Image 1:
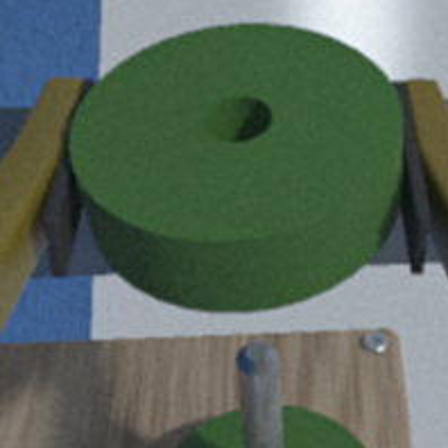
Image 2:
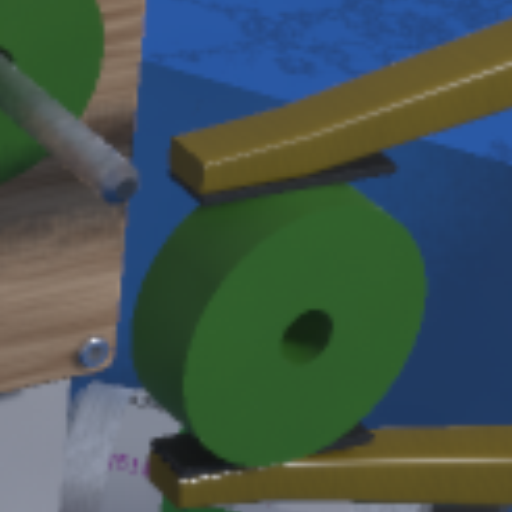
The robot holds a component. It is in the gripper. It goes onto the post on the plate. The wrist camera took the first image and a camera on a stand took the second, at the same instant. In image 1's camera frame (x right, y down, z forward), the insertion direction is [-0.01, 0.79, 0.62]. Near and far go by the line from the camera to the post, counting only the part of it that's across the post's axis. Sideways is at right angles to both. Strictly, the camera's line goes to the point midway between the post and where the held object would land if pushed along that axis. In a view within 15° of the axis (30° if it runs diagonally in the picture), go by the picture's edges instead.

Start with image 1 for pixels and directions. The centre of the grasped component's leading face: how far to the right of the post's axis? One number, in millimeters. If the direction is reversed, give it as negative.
0

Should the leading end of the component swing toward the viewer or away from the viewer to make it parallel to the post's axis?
toward

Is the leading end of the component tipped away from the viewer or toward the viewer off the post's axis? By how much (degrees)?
away, 3°

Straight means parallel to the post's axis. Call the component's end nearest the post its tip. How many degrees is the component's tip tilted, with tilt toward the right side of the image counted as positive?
2°

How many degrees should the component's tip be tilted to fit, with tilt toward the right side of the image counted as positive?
-2°
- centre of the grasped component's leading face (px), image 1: x=246, y=192
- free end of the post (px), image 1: x=256, y=351
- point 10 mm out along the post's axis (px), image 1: x=253, y=306
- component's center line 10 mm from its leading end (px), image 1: x=239, y=136
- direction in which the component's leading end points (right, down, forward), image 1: [0.03, 0.74, 0.67]
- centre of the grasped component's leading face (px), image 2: x=250, y=291
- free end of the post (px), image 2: x=126, y=189
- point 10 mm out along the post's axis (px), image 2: x=162, y=220
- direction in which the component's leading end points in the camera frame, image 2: [-0.45, -0.36, 0.82]
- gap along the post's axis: 33 mm
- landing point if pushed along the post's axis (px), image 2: x=127, y=187
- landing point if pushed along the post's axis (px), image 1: x=257, y=352
